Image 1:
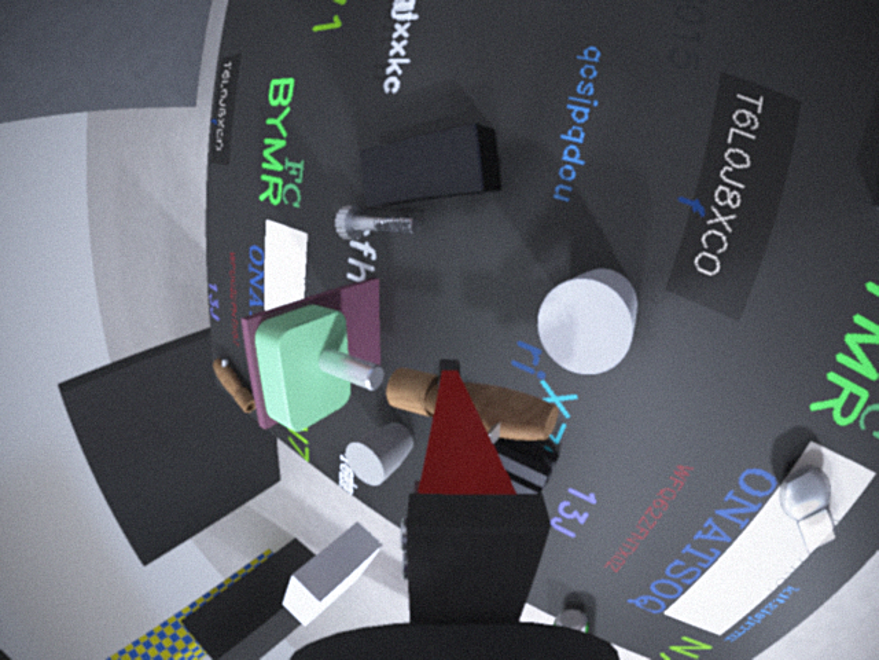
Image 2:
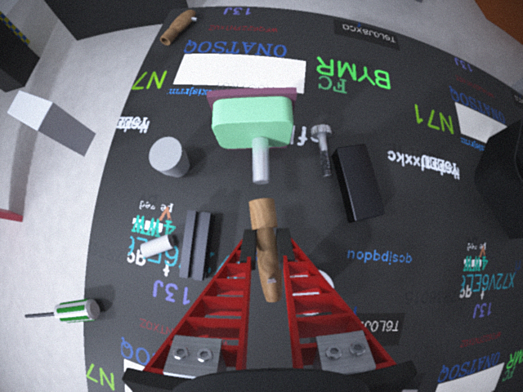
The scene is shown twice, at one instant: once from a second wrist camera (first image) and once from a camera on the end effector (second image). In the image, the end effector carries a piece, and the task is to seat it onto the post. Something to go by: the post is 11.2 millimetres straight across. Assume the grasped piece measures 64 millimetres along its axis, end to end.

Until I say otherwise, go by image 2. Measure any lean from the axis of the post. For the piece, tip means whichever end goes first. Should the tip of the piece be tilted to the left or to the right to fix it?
The tip should be tilted to the right.

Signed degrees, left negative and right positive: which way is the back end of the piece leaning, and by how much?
+6°

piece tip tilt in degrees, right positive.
-6
